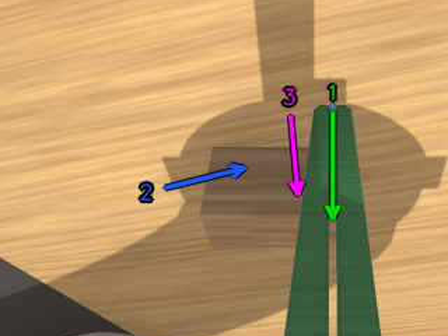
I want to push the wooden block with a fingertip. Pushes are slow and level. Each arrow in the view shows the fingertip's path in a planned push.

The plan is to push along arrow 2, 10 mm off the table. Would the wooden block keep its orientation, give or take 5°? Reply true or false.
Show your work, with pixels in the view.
The push goes from [165, 187] to [243, 168].
In the view, it goes mostly right.
The center of mass is at [278, 198]. Projected to the push's height, it's at [279, 189].
The push's line passes above the center of mass.
Pushing right, above the center of mass, turns it clockwise.
Answer: false
